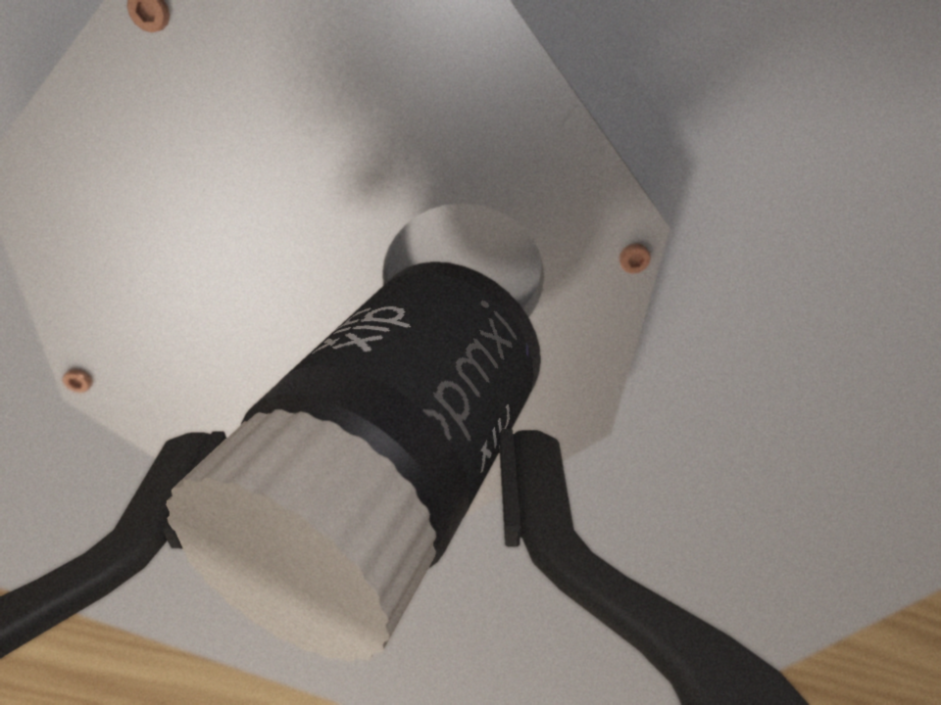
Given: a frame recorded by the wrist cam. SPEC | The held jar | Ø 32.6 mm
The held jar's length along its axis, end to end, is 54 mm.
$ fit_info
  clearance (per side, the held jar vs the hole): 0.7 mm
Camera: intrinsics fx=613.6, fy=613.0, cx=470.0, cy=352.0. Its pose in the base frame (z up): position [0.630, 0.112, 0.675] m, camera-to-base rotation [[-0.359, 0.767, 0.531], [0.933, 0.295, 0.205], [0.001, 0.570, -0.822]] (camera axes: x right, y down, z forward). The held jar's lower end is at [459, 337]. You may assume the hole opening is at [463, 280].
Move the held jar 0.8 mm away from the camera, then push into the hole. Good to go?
No. That move goes the wrong way. Swing the held jar's back end 23.0° right, pivoting on its leading end. Move the held jar 0.8 mm toward the camera. Then push it straight in.
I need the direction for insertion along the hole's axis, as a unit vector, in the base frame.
[0.00, 0.00, -1.00]
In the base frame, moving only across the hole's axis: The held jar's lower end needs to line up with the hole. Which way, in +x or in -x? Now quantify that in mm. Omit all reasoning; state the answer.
-x, 0.9 mm
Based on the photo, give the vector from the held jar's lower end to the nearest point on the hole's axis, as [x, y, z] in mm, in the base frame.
[-0.9, 0.2, 0.0]
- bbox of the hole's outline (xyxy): [382, 203, 543, 347]
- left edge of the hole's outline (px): [382, 278]
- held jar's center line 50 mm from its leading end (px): [294, 549]
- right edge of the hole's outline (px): [543, 282]
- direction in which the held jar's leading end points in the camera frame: [0.39, -0.54, 0.75]
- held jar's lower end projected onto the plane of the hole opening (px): [460, 284]
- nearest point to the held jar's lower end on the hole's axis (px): [462, 334]
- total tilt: 23.0°
